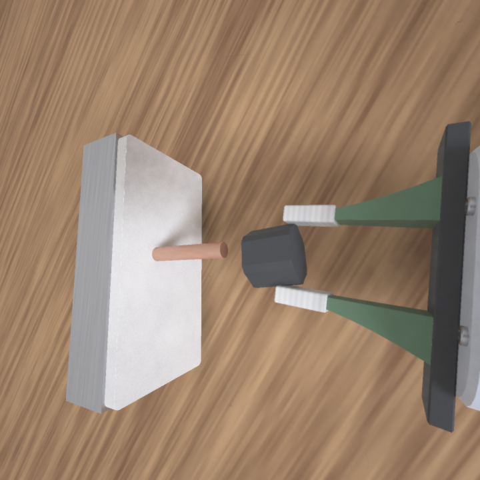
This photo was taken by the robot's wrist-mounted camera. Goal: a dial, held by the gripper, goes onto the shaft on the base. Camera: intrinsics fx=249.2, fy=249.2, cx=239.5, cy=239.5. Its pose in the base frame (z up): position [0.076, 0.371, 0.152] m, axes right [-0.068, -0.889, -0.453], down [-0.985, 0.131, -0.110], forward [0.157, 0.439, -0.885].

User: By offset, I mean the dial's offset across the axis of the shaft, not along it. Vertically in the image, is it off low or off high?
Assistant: Low
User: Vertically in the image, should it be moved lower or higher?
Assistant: Higher
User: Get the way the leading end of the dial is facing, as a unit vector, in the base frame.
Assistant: [-0.03, 1.00, 0.00]
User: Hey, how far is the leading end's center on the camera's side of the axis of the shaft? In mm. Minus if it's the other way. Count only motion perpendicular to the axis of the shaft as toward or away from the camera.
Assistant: -4.7
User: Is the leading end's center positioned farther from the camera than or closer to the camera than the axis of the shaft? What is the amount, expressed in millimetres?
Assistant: Farther, 4.7 mm
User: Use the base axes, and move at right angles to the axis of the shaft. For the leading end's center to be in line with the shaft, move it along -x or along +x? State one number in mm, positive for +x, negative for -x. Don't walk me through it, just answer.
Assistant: 4.6
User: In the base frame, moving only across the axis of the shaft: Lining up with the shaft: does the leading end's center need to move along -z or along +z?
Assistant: +z
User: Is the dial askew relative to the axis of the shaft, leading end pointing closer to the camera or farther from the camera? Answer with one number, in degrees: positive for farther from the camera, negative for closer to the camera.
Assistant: 0
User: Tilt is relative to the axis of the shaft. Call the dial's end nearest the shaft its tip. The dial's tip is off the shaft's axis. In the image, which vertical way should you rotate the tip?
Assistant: Up
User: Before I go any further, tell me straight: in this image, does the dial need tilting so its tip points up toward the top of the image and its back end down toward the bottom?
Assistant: Yes
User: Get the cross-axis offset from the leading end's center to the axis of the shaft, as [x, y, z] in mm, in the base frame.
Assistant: [4.6, -0.3, 5.1]
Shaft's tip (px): (224, 250)
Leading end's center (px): (253, 259)
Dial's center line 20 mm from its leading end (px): (294, 253)
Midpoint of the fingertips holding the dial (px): (284, 254)
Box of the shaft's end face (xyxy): [219, 241, 228, 258]
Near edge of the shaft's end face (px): (219, 250)
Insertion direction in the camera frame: [-0.89, 0.07, 0.45]
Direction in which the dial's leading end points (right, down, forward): [-0.89, 0.16, 0.44]
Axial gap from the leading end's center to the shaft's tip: 12.8 mm
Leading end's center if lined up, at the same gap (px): (248, 248)
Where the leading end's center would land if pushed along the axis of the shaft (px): (229, 260)
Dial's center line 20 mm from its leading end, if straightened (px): (295, 257)
